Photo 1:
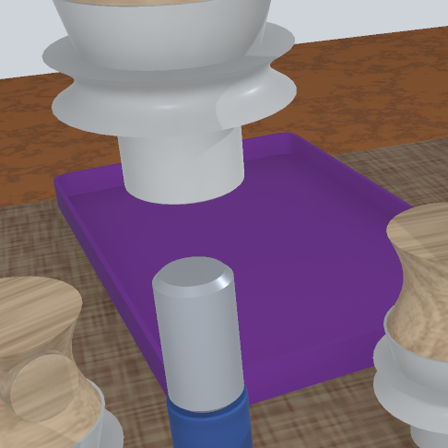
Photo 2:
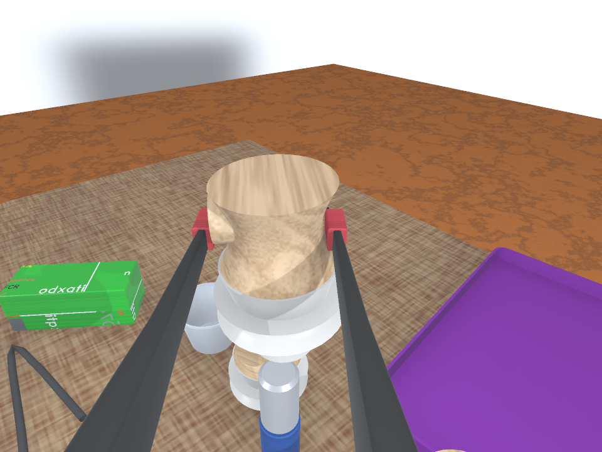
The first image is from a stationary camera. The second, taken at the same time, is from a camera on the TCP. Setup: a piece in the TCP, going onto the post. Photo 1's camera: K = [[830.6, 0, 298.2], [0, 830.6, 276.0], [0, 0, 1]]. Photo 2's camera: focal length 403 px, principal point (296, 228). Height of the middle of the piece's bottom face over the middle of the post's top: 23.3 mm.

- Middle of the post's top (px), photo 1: (192, 271)
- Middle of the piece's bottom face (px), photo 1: (185, 179)
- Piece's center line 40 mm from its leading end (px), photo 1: (166, 9)
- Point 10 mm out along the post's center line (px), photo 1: (187, 234)
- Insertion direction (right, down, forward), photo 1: [0.05, 0.89, 0.46]
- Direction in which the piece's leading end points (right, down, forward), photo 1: [0.03, 0.86, 0.50]
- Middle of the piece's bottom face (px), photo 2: (284, 337)
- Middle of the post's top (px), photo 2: (278, 371)
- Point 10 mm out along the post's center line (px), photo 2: (278, 357)
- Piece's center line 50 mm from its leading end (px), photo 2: (278, 250)
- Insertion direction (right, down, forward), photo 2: [-0.01, 0.85, 0.53]
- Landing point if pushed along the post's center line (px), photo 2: (284, 370)
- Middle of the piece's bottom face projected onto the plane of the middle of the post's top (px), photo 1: (195, 265)
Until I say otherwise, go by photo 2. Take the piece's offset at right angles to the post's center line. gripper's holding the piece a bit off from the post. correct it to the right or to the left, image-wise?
to the left
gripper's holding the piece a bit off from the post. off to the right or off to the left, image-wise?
to the right
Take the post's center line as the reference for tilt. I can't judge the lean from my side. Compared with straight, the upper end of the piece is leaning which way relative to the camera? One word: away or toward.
toward
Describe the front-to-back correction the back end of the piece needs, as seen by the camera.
Leaning away from the camera
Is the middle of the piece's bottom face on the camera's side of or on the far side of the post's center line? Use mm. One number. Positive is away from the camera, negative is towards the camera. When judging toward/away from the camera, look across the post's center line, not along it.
1
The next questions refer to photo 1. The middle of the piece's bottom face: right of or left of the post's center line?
Right
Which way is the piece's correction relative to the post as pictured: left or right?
Left
